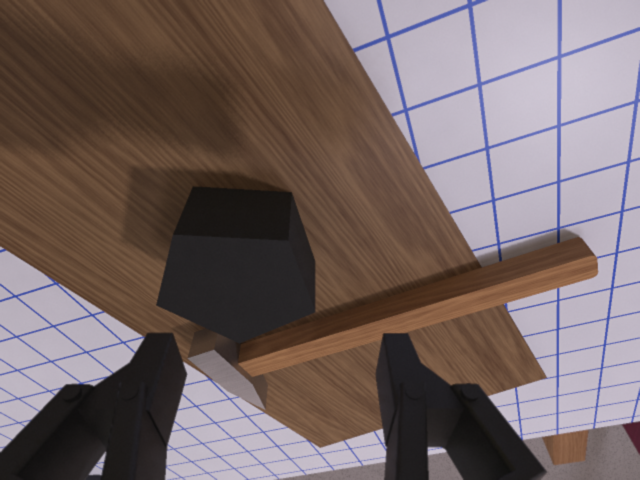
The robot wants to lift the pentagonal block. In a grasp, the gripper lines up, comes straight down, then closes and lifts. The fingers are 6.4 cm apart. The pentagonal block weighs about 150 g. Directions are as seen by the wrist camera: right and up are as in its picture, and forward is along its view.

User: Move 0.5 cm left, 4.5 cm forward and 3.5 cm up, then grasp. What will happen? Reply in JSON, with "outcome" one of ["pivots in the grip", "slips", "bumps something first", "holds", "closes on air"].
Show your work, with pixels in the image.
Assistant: Open fingertips: (205, 245) and (353, 246)
Their height above the table: 4.1 cm
Way in: clear.
Between the pads: nothing. They close 0.3 cm short of it.
Answer: {"outcome": "closes on air"}
